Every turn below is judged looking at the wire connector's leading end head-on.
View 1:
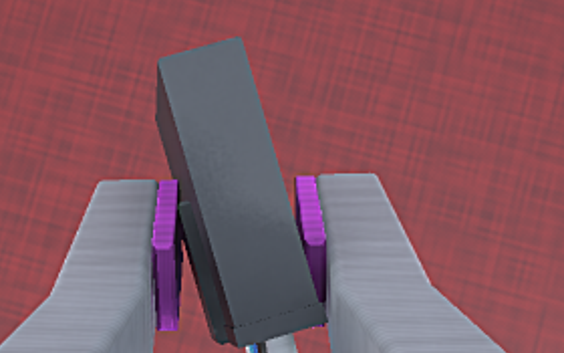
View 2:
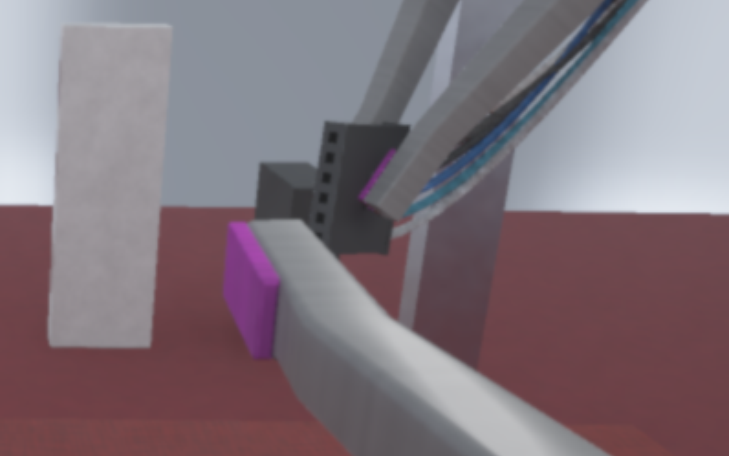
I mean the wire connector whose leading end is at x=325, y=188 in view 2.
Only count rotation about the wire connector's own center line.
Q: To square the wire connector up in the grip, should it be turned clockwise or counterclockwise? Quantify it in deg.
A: 4° clockwise

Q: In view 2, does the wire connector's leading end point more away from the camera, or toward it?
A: Toward

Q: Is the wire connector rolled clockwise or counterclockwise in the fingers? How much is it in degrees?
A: 4° counterclockwise
